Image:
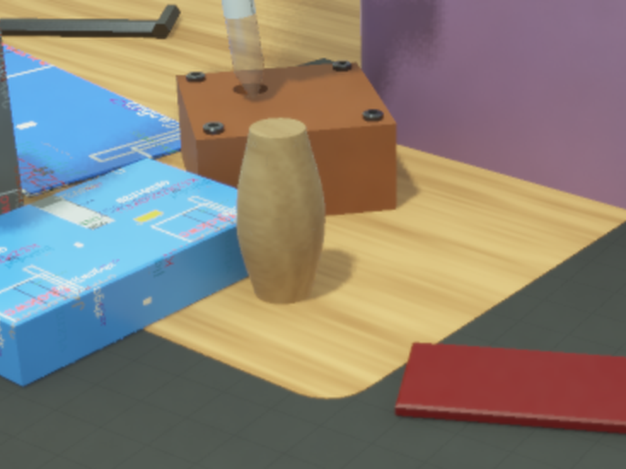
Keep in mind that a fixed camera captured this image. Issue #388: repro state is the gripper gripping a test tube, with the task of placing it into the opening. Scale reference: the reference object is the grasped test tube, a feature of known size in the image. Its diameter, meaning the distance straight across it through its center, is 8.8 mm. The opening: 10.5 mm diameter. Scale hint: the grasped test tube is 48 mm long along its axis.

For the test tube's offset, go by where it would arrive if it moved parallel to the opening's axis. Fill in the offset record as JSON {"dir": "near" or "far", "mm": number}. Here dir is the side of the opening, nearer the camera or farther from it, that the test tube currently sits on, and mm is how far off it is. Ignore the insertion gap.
{"dir": "near", "mm": 11}
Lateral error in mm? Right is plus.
1 mm
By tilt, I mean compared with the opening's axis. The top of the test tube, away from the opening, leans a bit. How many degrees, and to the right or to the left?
7° to the left
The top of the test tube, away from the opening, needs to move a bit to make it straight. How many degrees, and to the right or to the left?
7° to the right
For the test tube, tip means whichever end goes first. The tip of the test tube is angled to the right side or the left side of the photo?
It is angled to the right side.
